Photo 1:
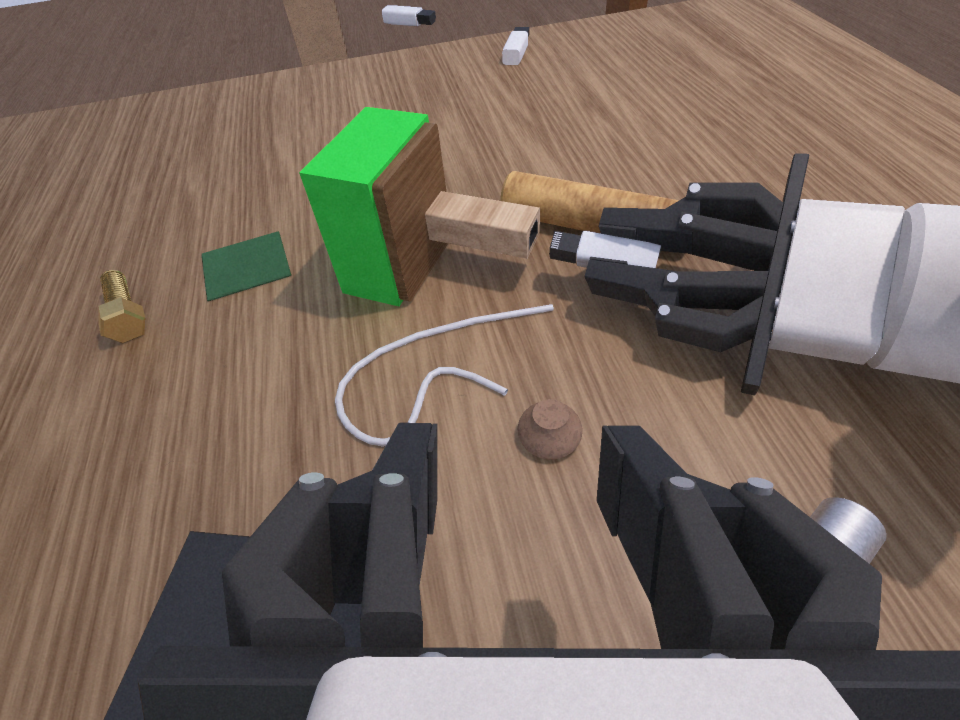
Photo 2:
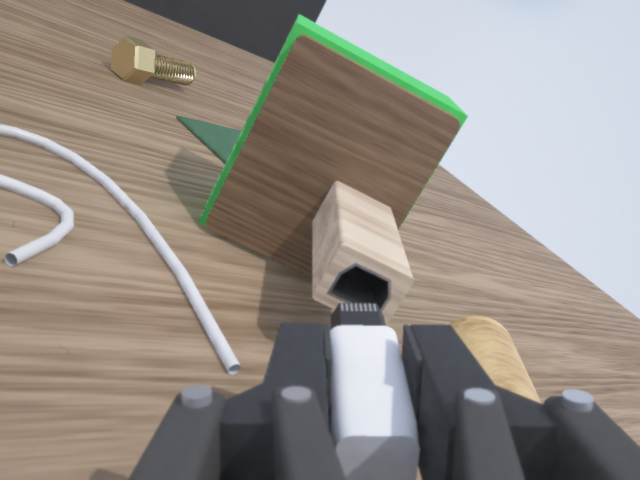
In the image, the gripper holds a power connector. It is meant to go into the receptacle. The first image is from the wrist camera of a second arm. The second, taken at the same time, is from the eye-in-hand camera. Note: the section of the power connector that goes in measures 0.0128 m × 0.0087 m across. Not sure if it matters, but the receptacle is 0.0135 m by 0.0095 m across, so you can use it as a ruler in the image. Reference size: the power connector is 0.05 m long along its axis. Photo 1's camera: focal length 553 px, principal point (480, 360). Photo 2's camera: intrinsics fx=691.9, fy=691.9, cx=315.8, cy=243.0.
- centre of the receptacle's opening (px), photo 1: (533, 233)
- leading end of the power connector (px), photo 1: (552, 243)
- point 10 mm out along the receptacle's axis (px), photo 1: (553, 236)
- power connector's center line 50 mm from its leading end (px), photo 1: (656, 262)
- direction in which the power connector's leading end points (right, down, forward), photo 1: [-0.94, -0.24, 0.26]
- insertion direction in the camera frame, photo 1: [-0.93, -0.24, 0.28]
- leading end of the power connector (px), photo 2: (357, 318)
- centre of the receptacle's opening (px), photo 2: (362, 288)
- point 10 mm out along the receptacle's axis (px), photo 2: (365, 307)
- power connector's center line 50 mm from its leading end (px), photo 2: (376, 462)
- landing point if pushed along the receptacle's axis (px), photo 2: (354, 299)
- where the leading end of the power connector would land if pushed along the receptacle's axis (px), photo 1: (533, 239)
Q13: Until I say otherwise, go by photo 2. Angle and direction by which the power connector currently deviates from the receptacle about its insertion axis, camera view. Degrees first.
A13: 27° counterclockwise
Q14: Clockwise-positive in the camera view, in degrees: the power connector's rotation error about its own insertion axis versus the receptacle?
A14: -27°
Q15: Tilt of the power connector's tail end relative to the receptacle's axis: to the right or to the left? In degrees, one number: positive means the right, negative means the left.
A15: 0
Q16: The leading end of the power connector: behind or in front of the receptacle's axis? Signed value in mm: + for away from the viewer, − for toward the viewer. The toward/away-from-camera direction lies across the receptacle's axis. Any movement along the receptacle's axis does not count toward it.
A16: 2.8
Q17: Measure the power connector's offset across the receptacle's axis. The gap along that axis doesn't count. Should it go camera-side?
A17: Yes.
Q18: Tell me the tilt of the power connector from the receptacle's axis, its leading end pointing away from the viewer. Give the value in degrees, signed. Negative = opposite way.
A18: -1
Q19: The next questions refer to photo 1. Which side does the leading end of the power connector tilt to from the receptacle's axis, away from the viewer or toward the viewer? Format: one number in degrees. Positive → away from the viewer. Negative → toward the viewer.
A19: -1
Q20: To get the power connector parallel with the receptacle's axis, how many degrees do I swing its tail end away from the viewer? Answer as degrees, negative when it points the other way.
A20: -1
